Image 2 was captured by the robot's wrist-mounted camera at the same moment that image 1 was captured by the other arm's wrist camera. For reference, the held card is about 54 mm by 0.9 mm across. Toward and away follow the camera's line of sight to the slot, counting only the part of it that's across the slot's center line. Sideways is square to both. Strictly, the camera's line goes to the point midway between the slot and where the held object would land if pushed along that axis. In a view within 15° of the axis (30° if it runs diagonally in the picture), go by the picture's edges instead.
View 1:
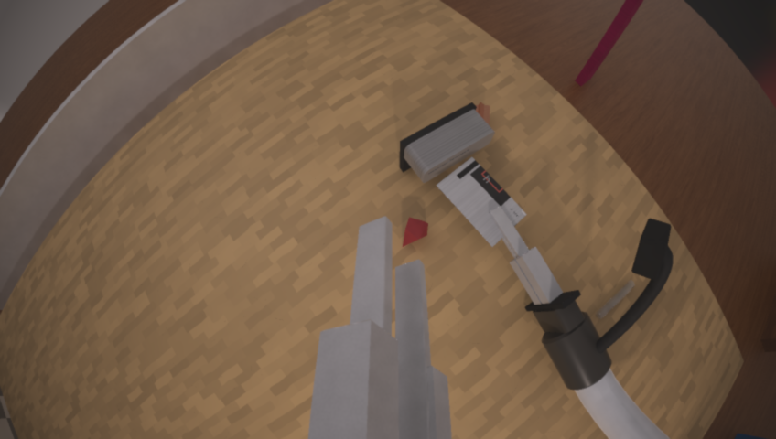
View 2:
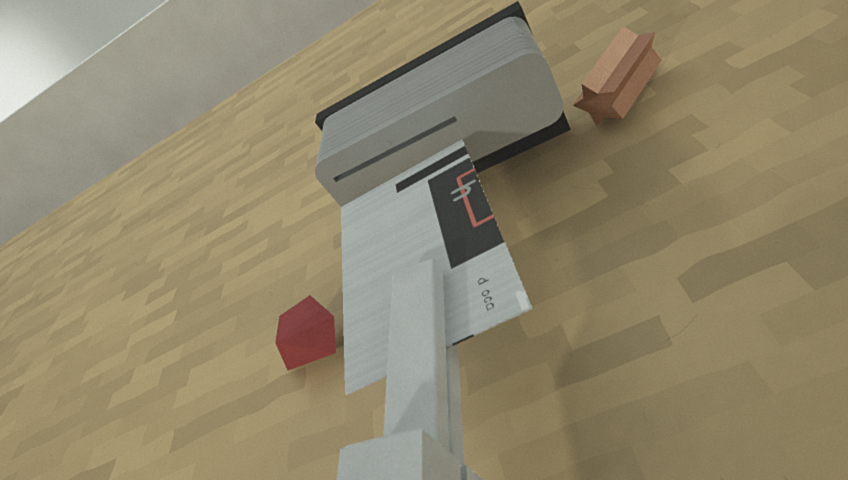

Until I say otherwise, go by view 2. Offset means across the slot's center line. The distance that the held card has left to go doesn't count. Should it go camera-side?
Yes.
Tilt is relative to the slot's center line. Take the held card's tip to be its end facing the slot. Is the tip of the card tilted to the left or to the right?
The tip is tilted to the left.
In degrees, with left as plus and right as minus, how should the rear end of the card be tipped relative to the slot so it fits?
+5.0°
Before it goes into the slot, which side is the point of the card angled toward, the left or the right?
It's angled toward the left.
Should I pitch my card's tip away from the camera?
No.
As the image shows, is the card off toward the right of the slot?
Yes
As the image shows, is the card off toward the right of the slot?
Yes
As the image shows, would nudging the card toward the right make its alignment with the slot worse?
Yes
